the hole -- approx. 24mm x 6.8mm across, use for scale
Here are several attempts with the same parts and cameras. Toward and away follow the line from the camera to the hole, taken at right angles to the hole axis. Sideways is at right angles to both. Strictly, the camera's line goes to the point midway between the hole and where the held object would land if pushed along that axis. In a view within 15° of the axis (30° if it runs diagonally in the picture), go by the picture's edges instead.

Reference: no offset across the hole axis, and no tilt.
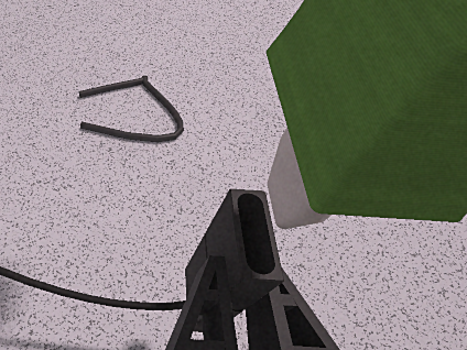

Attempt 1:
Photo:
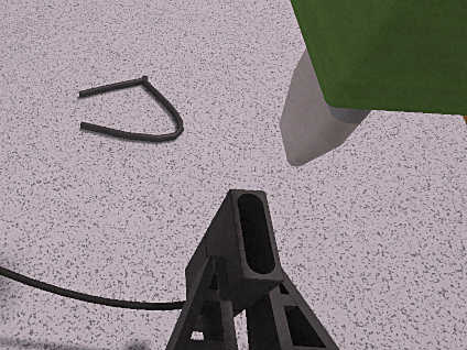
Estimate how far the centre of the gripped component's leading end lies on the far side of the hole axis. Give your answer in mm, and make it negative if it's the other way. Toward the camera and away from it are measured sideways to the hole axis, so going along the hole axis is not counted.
+8
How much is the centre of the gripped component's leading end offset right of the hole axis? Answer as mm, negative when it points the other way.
-5
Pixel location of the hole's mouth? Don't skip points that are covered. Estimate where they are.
(255, 230)
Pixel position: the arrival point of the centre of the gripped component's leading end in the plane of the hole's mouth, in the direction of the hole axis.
(250, 201)
